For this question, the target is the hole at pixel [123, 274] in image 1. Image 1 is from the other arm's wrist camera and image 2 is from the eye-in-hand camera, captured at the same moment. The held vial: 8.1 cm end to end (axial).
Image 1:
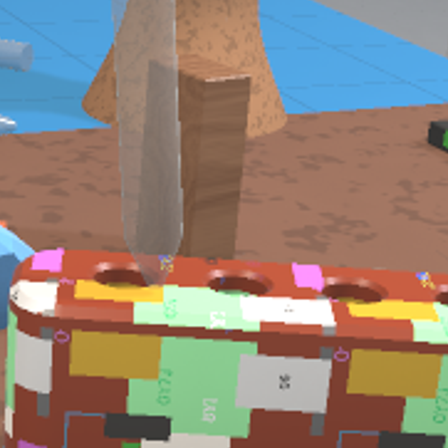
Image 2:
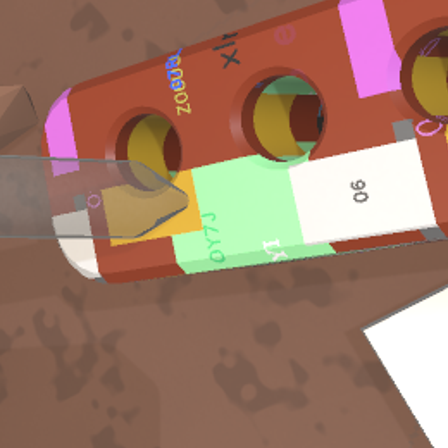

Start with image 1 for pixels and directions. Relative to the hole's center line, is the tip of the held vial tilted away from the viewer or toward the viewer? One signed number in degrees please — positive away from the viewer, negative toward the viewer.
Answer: -4
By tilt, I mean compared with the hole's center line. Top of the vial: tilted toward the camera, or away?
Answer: Away
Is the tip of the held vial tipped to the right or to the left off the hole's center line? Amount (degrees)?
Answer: 7 deg right
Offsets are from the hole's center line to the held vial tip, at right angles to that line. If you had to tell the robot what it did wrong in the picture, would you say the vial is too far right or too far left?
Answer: I'd say it's too far right.
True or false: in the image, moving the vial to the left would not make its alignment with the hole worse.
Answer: True
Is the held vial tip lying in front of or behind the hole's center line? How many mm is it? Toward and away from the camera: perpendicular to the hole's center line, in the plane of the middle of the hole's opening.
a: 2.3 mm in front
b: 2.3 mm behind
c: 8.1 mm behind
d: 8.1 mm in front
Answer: d
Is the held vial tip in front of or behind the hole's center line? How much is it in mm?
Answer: 8.1 mm in front
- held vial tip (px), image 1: [155, 286]
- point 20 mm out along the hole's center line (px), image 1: [130, 173]
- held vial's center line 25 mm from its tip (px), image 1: [149, 152]
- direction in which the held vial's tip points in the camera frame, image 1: [0.05, 0.95, 0.31]
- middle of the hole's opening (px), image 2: [142, 152]
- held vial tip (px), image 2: [181, 200]
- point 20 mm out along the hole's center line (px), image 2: [49, 154]
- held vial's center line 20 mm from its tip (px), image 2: [72, 198]
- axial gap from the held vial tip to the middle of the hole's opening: 1.4 mm
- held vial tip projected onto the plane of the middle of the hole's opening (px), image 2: [187, 200]
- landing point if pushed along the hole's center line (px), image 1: [155, 293]
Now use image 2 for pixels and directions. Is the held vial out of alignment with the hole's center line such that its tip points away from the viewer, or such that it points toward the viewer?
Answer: toward
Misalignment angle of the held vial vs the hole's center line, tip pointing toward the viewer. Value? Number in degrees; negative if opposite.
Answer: 7
